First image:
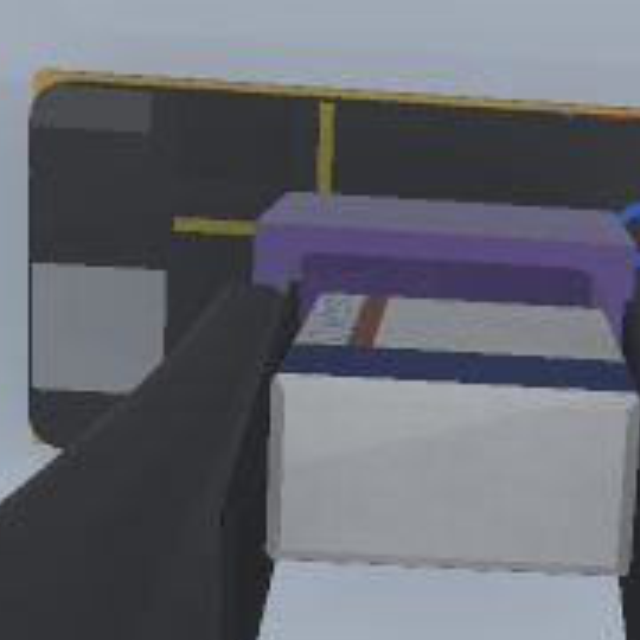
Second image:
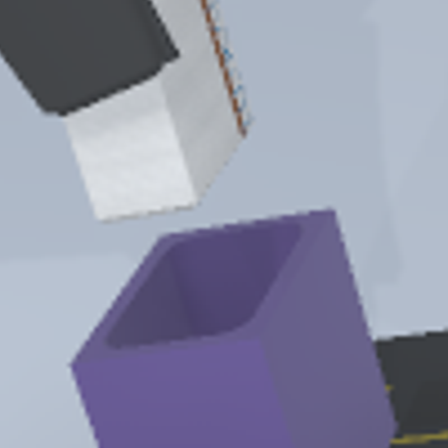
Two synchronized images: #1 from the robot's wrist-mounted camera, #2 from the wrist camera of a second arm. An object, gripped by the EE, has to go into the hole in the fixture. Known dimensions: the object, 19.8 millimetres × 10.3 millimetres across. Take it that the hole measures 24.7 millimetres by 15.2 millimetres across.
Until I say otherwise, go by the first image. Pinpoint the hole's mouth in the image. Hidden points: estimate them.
(440, 359)
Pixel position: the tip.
(459, 372)
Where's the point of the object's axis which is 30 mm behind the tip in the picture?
(453, 475)
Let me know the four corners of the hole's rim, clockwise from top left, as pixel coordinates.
(280, 250), (609, 270), (595, 465), (274, 447)
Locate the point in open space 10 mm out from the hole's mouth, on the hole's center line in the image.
(437, 384)
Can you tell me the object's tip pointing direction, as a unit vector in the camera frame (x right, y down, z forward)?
[-0.05, -0.21, 0.98]
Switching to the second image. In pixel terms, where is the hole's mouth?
(206, 283)
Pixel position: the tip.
(179, 176)
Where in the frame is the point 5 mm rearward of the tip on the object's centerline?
(164, 128)
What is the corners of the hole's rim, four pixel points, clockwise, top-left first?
(172, 240), (310, 218), (245, 331), (95, 352)
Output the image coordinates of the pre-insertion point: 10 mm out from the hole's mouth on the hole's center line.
(177, 189)
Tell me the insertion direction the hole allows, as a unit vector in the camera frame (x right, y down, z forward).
[0.28, 0.88, 0.40]
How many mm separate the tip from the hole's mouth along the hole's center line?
11.8 mm
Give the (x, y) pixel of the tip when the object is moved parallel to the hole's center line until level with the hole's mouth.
(214, 287)
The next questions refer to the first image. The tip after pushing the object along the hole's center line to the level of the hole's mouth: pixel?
(460, 343)
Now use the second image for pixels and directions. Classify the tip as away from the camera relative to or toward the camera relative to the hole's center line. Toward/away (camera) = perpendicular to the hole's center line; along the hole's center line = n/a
Toward
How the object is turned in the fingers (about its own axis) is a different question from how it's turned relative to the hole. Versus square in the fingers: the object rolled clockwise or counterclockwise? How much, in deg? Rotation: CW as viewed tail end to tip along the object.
0°
